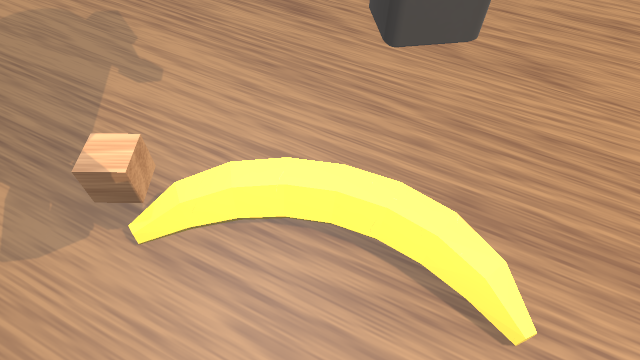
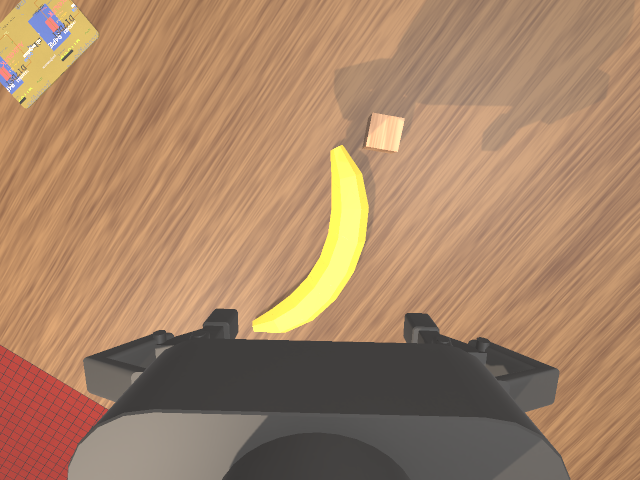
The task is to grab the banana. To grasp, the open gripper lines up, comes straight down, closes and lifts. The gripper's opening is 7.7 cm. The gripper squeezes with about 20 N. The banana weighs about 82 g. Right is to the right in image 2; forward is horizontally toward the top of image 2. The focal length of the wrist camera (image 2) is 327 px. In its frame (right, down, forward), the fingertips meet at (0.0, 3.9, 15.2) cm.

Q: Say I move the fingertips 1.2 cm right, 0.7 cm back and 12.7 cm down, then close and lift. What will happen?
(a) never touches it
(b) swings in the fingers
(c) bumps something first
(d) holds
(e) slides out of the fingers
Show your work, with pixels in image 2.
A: Open fingertips: (291, 263) and (381, 265)
Their height above the table: 0.5 cm
Way in: clear.
The fingers overlap it by 2.1 cm from their tips.
Width at the pads: 3.7 cm
Once gripped, the pads press on it about 10° from head-on.
Weight: about 82 g
Center of mass: (326, 259), 1.1 cm horizontally from the middle of where it's gripped
The pads can hold that.
Answer: d
